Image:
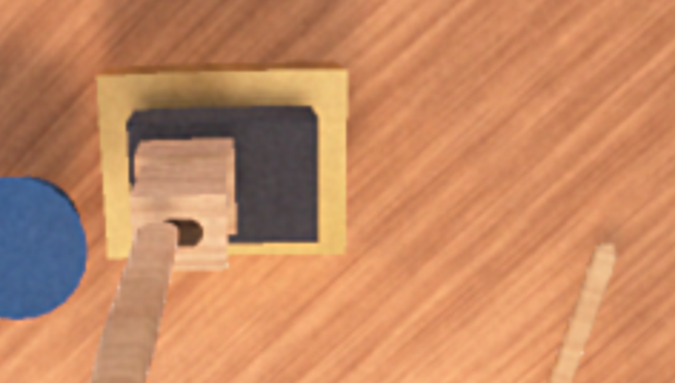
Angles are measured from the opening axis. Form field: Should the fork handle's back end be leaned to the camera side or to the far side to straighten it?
The back end should be leaned 3.2° to the camera side.
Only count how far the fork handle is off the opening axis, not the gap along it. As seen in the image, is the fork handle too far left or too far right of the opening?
Too far left
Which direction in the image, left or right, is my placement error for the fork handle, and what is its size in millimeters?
Left, 4 mm
